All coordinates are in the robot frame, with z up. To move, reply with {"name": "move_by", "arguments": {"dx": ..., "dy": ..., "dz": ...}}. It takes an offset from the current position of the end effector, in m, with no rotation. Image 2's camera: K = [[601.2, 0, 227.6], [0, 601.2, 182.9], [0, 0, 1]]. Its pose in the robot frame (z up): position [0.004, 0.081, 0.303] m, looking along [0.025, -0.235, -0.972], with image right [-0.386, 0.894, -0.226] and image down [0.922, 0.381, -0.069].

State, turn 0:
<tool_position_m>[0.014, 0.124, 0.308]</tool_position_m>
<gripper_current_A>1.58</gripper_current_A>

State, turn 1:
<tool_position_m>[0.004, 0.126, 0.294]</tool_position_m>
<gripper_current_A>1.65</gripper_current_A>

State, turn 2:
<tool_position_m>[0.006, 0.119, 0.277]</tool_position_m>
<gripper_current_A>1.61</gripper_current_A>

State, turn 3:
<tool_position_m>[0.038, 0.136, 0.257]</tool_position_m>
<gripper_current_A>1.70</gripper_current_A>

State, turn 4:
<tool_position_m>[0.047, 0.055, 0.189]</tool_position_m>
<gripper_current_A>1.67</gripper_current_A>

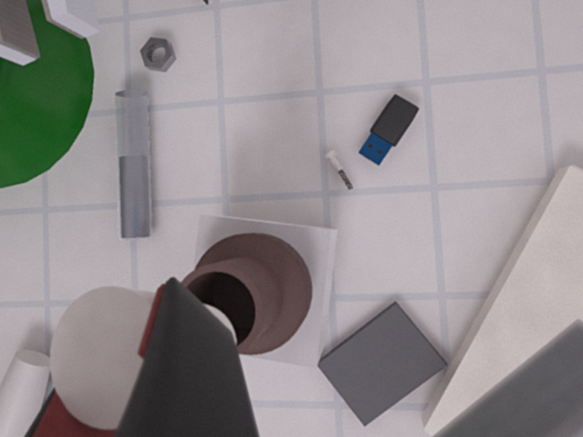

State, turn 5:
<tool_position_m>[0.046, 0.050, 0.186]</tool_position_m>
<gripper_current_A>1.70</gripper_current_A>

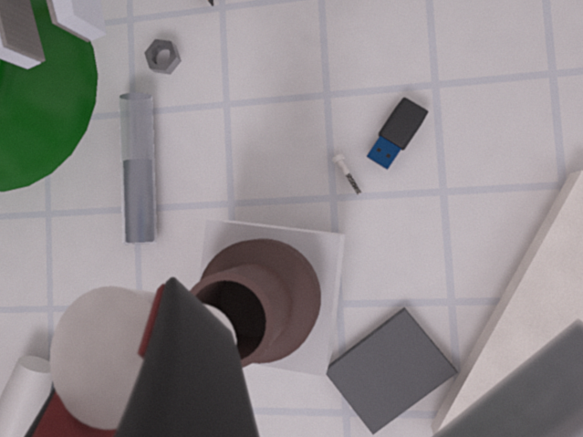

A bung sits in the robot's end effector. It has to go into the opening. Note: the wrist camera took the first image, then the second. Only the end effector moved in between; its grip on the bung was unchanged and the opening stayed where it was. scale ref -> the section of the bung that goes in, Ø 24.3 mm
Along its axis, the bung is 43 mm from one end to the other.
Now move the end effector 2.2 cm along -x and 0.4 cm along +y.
{"name": "move_by", "arguments": {"dx": -0.022, "dy": 0.004, "dz": 0.000}}

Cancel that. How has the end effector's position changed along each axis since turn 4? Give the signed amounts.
[-0.001, -0.005, -0.003]

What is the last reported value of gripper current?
1.70 A
